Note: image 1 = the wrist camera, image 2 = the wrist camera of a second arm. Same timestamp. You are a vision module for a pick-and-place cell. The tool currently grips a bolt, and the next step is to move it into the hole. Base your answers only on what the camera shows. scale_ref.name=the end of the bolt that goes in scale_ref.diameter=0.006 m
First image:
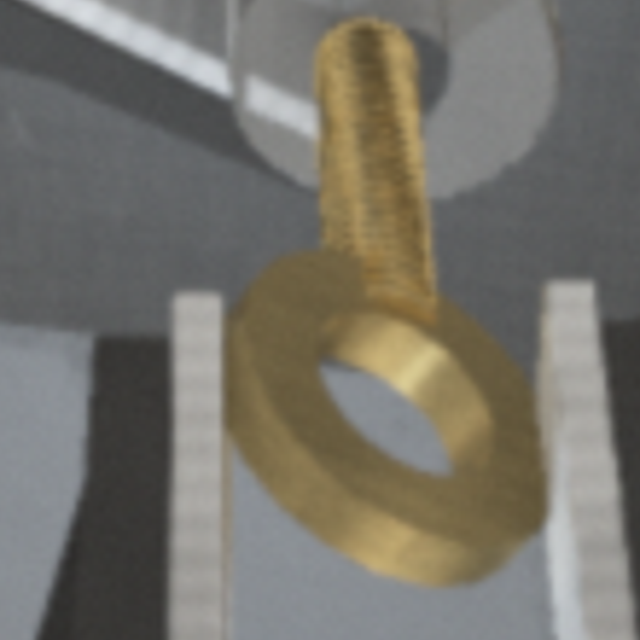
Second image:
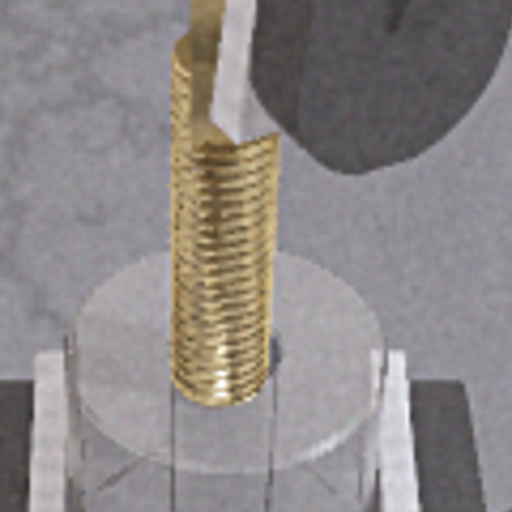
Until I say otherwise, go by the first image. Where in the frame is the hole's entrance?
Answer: [396, 77]
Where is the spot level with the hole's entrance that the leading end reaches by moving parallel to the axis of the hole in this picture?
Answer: [364, 55]
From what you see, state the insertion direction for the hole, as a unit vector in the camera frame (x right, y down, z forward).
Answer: [0.00, -0.65, 0.76]
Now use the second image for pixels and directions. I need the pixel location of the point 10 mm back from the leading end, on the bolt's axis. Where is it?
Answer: [222, 250]
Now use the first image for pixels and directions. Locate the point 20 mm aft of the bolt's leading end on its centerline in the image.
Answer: [378, 283]
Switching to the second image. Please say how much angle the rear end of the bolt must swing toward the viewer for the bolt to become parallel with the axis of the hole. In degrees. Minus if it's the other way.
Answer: 0.0
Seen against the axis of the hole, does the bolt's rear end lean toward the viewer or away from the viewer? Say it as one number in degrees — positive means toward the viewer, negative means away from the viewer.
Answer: 0.0
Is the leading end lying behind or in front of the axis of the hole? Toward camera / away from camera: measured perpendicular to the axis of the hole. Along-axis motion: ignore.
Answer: in front
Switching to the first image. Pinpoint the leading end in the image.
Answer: [364, 57]
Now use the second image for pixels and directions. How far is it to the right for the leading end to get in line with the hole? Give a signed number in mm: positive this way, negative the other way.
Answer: 0.4
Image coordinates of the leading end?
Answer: [218, 374]
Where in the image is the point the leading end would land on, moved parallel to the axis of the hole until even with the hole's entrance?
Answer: [218, 376]
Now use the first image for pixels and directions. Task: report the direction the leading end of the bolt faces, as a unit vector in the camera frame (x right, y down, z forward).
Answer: [0.00, -0.65, 0.76]
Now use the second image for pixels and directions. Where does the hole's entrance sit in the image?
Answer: [225, 347]
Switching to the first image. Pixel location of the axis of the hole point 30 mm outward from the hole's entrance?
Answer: [423, 436]
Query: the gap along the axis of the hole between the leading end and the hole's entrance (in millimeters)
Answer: 0.1
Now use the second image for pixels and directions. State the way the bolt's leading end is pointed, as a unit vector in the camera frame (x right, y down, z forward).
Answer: [0.00, 0.71, 0.70]
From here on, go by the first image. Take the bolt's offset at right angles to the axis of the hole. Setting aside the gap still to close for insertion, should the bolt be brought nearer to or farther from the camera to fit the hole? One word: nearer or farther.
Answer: farther
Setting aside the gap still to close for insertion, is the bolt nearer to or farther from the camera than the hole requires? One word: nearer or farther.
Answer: nearer
